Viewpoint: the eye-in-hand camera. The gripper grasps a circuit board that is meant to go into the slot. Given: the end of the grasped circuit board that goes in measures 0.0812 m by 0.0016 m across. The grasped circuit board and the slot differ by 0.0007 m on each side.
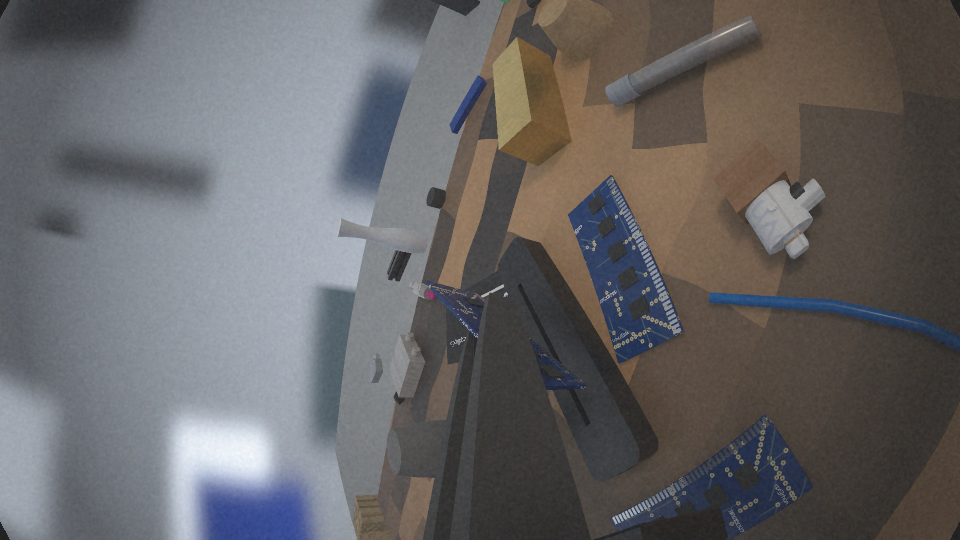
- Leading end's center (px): (523, 333)
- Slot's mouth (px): (550, 346)
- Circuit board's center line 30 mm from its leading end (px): (470, 324)
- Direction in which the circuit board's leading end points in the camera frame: [0.76, 0.24, 0.60]
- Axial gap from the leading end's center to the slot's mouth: 14.2 mm
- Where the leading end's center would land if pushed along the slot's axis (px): (546, 335)

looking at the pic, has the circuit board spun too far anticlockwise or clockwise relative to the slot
anticlockwise

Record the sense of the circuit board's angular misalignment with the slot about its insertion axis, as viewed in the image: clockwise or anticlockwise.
anticlockwise

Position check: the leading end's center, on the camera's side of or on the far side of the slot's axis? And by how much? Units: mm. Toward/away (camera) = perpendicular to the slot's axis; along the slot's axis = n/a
Far side, 3.0 mm

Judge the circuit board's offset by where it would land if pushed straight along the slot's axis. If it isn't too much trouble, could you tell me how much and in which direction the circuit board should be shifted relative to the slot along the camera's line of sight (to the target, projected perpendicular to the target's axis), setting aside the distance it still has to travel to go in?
3.0 mm toward the camera

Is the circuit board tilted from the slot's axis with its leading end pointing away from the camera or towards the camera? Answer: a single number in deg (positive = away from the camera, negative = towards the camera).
8

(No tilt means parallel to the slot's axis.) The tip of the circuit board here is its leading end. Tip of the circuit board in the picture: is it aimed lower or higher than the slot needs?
lower

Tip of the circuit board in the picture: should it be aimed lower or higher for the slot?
higher

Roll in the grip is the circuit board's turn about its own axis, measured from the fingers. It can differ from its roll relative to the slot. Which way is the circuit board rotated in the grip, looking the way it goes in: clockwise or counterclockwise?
counterclockwise
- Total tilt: 9°
